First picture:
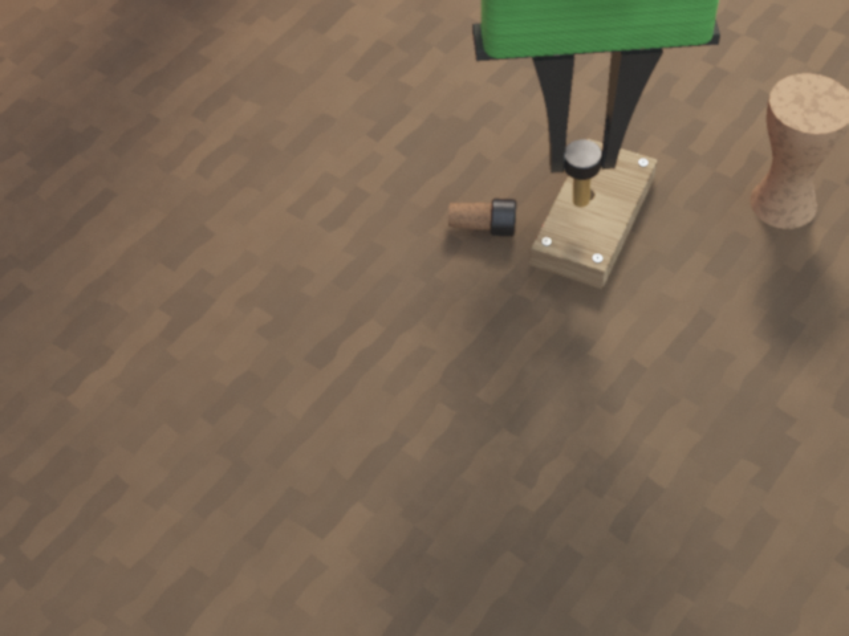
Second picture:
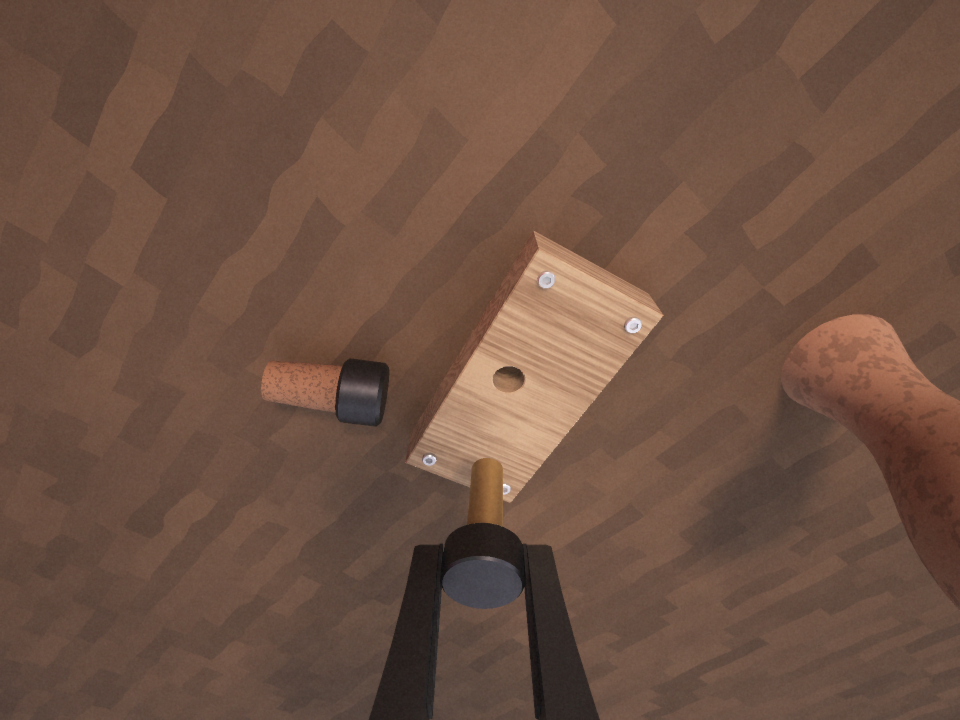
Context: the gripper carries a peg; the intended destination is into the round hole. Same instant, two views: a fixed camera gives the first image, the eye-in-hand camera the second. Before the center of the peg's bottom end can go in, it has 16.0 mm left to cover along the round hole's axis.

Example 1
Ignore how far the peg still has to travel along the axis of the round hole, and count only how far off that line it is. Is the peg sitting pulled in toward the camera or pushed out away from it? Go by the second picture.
Pushed out away from the camera, 16.7 mm.
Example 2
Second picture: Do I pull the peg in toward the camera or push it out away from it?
Pull it in toward the camera, 16.7 mm.
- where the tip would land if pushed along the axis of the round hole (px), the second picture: [486, 429]
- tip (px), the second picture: [487, 469]
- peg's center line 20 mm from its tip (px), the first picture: [582, 172]
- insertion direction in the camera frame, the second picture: [0.00, -0.53, 0.85]
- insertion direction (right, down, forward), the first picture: [0.03, 0.59, 0.81]
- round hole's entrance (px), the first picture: [585, 194]
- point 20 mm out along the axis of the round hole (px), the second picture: [512, 428]
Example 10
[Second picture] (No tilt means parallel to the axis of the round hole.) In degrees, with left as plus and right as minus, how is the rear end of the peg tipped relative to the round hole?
+3°
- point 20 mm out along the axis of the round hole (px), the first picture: [588, 166]
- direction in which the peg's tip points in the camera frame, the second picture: [0.04, -0.53, 0.85]
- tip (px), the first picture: [581, 200]
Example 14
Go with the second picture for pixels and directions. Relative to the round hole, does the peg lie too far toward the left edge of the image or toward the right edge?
It lies too far toward the left edge.
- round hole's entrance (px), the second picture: [508, 380]
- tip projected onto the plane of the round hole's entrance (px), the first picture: [578, 222]
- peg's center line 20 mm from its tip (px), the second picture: [484, 533]
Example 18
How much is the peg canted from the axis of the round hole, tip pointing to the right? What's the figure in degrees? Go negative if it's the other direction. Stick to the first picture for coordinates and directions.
3
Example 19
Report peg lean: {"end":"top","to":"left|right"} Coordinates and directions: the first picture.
{"end":"top","to":"left"}
